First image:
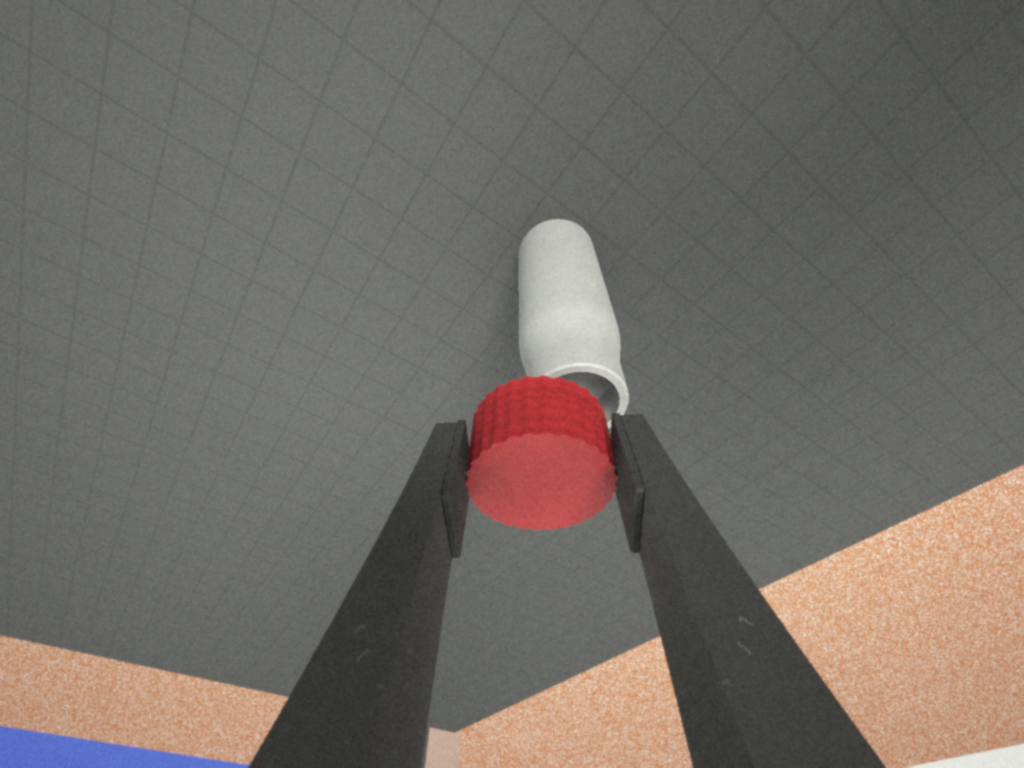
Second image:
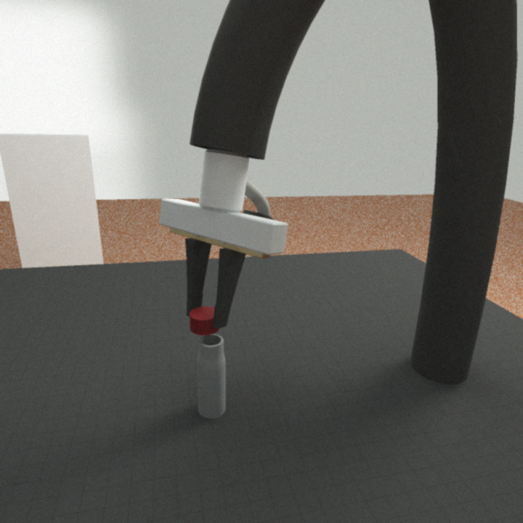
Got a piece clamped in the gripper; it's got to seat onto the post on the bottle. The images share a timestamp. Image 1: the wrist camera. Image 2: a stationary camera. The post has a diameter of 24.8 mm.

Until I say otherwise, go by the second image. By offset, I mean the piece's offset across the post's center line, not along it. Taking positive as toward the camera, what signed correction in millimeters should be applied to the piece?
+8 mm
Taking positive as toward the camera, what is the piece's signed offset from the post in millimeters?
-8 mm
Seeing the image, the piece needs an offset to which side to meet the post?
The right
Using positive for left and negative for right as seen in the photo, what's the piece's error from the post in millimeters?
+6 mm
